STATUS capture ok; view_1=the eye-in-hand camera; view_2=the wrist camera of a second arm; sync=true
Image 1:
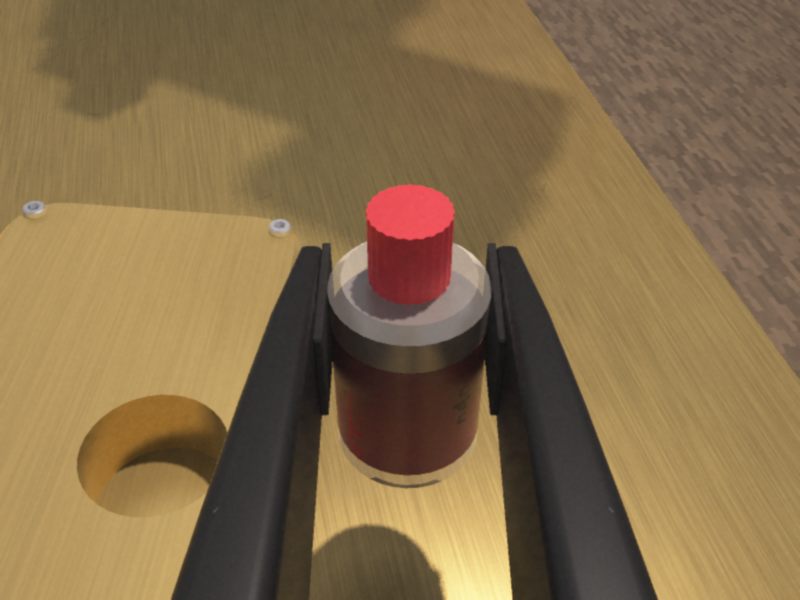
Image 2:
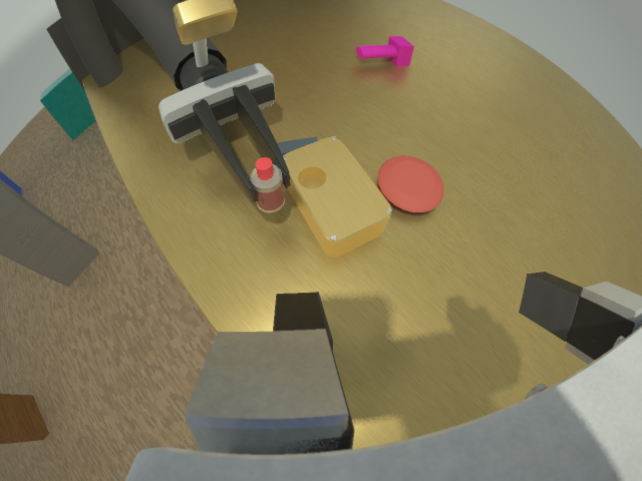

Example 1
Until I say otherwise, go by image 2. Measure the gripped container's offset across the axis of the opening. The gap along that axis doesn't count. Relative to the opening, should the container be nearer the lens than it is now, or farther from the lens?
Farther

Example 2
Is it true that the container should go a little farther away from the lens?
Yes

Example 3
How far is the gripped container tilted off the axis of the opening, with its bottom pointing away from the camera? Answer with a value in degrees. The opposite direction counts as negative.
-1

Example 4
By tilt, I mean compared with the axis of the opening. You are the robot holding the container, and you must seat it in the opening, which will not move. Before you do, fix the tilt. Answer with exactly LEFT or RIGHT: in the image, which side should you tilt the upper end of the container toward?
LEFT

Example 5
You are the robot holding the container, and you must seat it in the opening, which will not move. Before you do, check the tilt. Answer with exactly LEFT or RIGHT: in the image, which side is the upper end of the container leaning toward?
RIGHT
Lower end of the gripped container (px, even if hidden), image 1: (407, 436)
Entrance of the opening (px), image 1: (154, 452)
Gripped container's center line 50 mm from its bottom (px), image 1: (410, 214)
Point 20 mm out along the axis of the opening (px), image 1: (136, 376)
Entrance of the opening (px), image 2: (312, 177)
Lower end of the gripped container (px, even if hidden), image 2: (270, 202)
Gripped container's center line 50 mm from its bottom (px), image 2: (263, 164)
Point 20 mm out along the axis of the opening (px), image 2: (311, 163)
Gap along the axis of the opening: 0.7 mm
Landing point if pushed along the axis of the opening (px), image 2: (271, 202)
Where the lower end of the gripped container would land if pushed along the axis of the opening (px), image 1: (407, 439)

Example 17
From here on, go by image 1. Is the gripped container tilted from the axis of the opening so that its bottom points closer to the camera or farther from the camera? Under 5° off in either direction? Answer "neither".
neither
